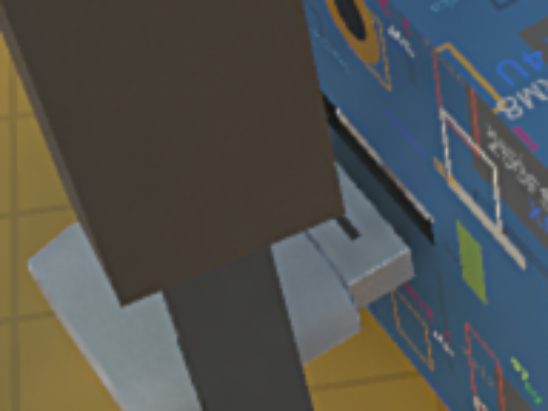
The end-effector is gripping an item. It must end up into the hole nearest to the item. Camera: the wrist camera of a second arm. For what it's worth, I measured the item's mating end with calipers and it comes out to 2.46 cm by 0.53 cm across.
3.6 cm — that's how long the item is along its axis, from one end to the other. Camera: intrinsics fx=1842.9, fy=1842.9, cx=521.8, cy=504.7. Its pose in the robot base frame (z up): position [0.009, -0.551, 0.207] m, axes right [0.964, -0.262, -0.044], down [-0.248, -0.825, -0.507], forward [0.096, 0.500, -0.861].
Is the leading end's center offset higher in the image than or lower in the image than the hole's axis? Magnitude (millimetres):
2 mm lower
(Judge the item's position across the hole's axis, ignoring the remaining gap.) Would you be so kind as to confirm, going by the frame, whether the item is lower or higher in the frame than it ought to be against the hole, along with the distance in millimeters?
Lower, 2 mm
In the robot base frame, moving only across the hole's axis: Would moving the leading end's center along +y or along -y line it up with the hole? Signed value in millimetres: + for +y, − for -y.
2
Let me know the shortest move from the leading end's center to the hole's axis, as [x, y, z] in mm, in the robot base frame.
[-0.8, 2.3, 0.0]
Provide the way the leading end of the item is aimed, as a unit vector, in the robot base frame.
[0.94, 0.33, 0.05]
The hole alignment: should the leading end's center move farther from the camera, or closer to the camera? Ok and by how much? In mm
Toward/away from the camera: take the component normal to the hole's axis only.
2 mm farther
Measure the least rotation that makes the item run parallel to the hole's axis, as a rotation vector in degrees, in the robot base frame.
[-1, 3, 0]
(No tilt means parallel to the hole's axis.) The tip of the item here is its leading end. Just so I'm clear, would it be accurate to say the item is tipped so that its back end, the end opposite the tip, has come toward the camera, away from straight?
No
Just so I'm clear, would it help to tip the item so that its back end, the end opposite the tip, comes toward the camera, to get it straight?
Yes
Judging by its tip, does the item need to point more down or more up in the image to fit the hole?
down
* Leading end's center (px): (357, 194)
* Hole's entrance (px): (375, 165)
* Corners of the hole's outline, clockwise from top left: (316, 85), (430, 216), (435, 247), (323, 117)
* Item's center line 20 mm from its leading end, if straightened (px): (207, 276)
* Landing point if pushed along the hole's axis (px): (386, 178)
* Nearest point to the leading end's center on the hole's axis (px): (345, 181)
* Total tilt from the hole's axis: 3°
